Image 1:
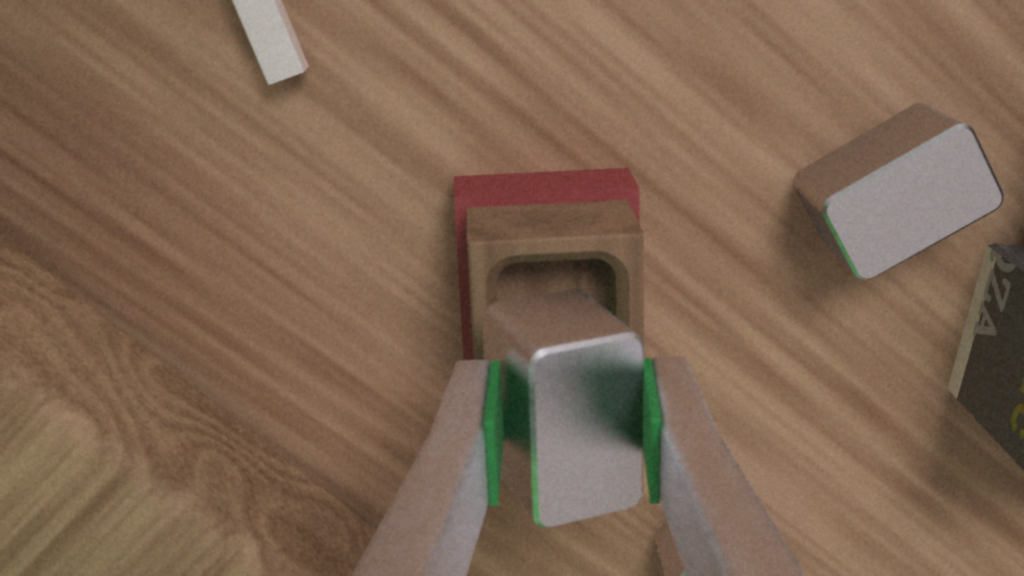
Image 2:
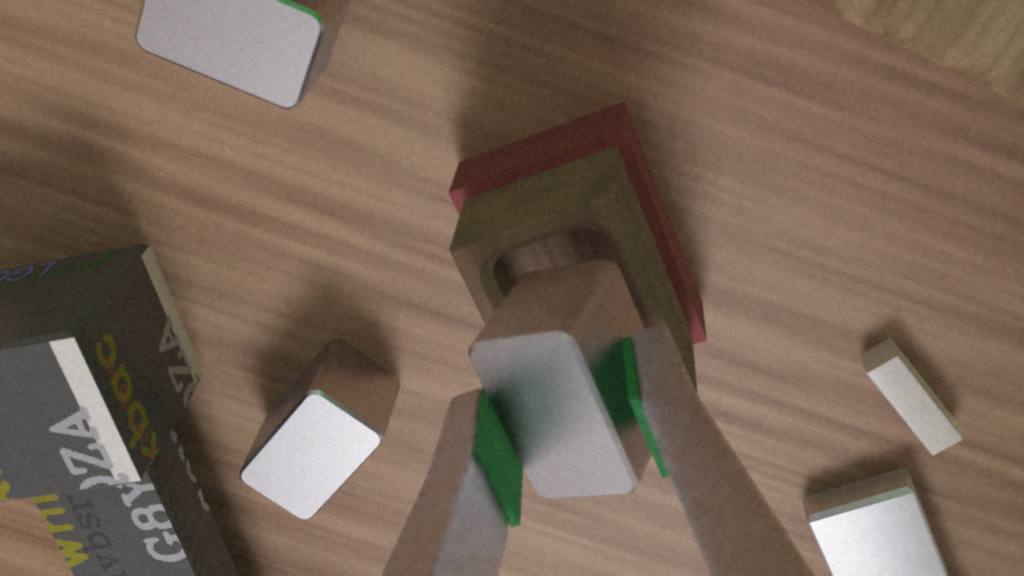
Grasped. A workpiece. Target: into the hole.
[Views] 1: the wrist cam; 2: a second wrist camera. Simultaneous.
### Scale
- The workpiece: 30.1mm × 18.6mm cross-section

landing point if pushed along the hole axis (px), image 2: (598, 314)
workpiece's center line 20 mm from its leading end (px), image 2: (554, 417)
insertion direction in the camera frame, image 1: [-0.04, -0.34, 0.94]

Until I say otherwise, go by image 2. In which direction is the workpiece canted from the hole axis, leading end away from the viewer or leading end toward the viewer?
toward

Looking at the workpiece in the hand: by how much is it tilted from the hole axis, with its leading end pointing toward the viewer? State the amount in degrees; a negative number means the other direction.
7
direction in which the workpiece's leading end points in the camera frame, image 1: [-0.35, -0.32, 0.88]
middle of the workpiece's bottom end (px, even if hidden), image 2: (597, 341)
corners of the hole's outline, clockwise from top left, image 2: (484, 265), (598, 226), (664, 382), (555, 415)

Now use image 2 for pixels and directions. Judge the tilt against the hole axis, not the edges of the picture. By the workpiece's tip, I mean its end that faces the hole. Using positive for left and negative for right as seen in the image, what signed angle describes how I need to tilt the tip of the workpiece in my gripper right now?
17°

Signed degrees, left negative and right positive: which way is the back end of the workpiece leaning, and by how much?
-17°

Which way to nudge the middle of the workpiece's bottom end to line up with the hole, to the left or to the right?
left

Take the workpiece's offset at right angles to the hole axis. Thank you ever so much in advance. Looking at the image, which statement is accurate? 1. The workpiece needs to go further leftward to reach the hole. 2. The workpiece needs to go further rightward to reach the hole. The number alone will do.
1
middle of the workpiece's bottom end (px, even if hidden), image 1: (537, 378)
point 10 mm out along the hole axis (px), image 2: (573, 355)

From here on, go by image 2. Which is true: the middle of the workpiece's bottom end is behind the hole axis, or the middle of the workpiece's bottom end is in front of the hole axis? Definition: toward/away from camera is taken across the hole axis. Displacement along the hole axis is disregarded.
in front

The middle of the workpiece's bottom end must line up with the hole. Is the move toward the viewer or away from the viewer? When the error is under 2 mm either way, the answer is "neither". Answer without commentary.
away
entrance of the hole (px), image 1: (559, 351)
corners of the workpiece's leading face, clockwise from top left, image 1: (484, 306), (583, 289), (585, 445), (492, 465)
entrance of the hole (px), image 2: (576, 325)
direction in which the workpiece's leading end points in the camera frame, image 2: [0.38, -0.53, 0.76]
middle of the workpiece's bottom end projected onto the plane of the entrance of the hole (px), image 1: (533, 356)
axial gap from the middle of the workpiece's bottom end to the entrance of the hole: 9.1 mm
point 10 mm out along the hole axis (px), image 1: (564, 375)

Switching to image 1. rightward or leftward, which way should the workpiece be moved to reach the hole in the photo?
rightward

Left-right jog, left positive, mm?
-4.5 mm

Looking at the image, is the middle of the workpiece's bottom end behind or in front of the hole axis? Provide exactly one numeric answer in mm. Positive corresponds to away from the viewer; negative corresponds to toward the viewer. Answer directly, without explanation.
0.1
